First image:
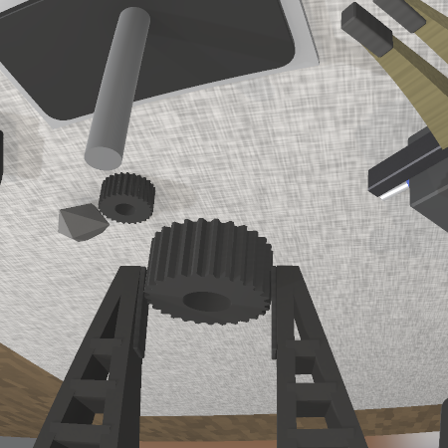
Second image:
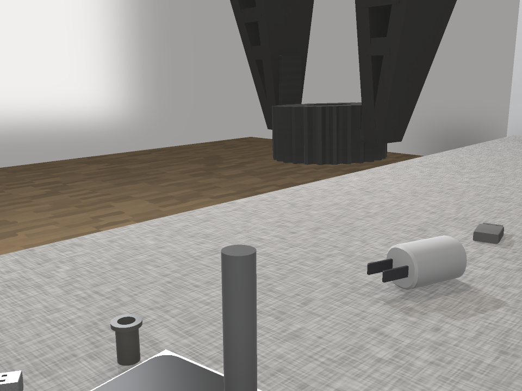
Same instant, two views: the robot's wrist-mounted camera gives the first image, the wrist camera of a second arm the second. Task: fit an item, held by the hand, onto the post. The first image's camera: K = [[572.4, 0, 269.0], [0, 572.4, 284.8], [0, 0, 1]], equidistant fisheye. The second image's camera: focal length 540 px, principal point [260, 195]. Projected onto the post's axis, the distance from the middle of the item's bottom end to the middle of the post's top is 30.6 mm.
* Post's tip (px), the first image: [103, 159]
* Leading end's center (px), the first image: [211, 250]
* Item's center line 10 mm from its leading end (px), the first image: [208, 291]
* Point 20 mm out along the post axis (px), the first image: [90, 223]
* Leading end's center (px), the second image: [329, 157]
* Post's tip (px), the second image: [238, 250]
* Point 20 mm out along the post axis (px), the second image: [237, 182]
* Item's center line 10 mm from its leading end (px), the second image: [328, 114]
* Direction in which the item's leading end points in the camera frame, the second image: [0.03, 0.98, 0.19]
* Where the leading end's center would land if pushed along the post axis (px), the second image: [326, 277]
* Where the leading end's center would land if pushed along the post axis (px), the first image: [218, 142]

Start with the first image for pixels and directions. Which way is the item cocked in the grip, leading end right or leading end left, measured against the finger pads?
Right

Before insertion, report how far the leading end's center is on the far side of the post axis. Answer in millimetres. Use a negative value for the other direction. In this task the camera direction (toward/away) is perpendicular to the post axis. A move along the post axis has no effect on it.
-12.7

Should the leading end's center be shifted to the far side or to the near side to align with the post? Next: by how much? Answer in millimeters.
Far side, 12.7 mm
